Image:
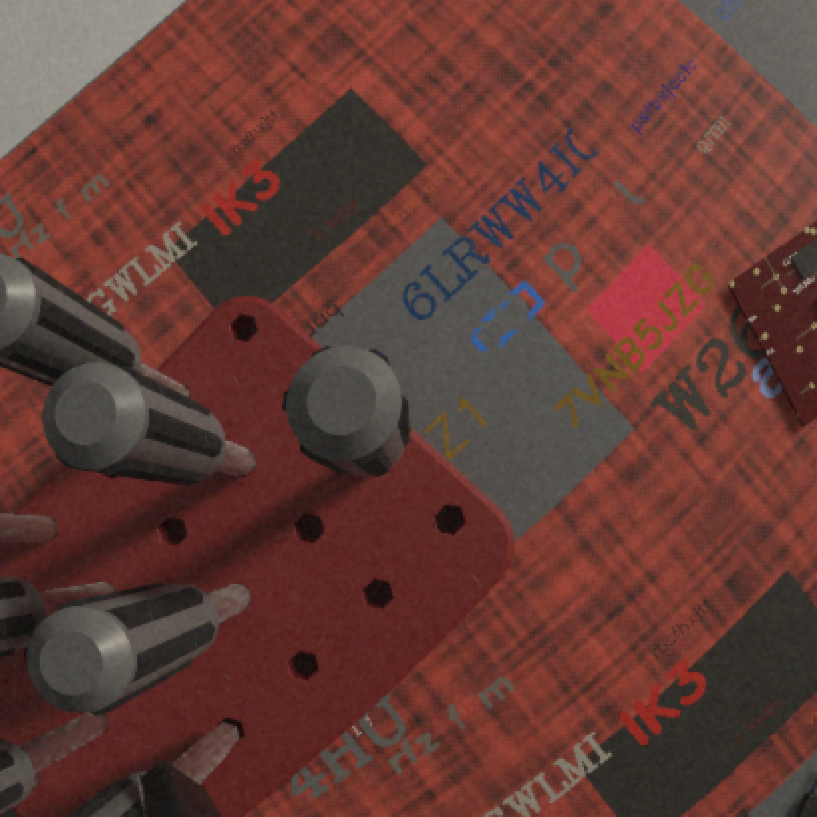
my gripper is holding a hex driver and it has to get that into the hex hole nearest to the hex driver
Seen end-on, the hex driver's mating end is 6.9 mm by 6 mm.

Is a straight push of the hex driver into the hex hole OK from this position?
Yes. It's lined up and straight, so guide it straight in.
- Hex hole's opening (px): (228, 731)
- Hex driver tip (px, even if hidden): (225, 734)
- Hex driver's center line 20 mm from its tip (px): (206, 753)
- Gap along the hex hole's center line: 4.3 mm
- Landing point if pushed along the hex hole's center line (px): (228, 731)
